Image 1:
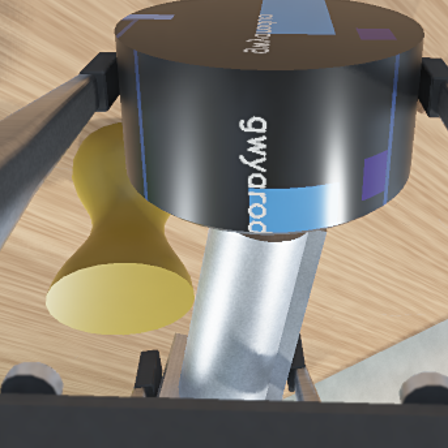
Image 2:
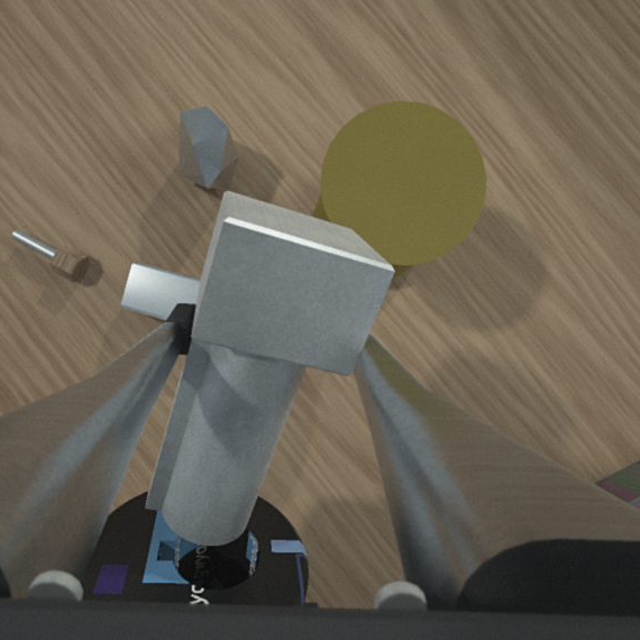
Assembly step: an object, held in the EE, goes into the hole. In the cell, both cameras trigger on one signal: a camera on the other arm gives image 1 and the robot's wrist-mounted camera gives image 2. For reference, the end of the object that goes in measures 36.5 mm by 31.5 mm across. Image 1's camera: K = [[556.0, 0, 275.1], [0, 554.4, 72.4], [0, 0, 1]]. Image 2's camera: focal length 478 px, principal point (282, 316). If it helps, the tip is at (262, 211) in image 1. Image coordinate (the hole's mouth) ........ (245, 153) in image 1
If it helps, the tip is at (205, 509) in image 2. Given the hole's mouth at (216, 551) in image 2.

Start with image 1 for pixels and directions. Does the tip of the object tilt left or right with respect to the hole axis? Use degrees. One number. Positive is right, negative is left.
11.0

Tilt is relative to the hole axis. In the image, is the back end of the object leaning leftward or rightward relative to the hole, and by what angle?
Leftward, 11.0°

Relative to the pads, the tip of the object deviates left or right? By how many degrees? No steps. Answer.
15.9° right
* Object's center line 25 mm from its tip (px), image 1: (248, 276)
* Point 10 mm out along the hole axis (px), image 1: (245, 182)
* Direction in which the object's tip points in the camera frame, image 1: [0.20, -0.93, -0.30]
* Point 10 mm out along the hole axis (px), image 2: (218, 530)
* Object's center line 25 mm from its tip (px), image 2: (224, 453)
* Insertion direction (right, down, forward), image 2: [-0.12, 0.93, 0.35]
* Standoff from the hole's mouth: 20 mm
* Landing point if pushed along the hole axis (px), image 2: (202, 552)
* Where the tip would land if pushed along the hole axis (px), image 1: (262, 154)
